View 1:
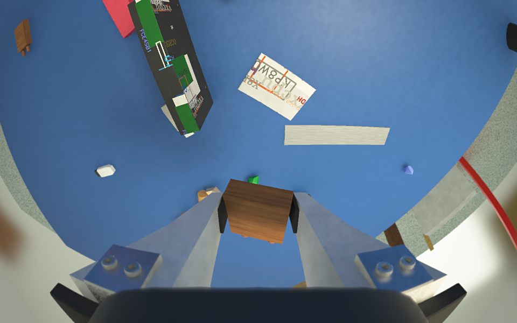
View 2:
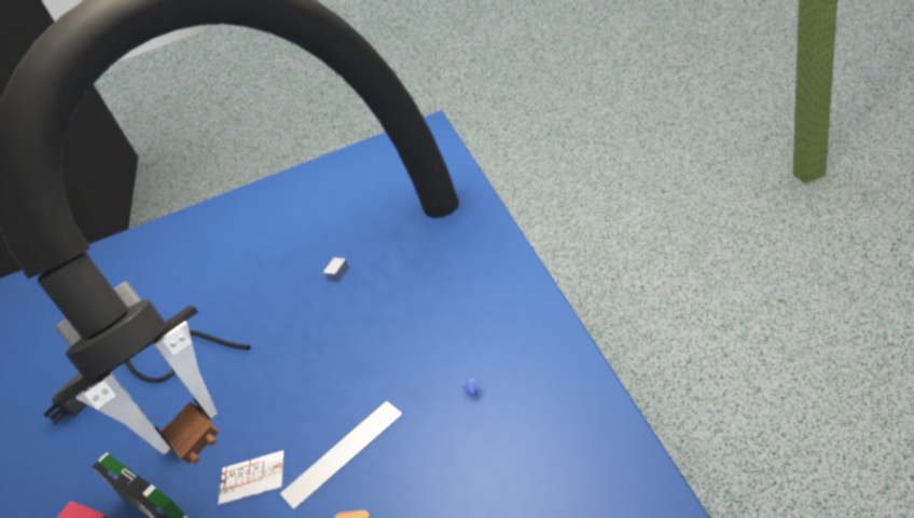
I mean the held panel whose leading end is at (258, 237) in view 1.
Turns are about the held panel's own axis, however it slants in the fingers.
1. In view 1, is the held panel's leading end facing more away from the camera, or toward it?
away
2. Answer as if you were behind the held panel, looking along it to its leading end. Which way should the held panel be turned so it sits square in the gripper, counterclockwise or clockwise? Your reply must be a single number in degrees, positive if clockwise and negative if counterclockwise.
-15
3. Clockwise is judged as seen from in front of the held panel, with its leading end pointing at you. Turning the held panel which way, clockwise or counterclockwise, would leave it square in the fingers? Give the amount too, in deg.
15° clockwise
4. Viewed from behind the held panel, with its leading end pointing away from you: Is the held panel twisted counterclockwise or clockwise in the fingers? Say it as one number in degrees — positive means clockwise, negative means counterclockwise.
15
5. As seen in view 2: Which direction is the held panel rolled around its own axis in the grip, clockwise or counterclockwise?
counterclockwise
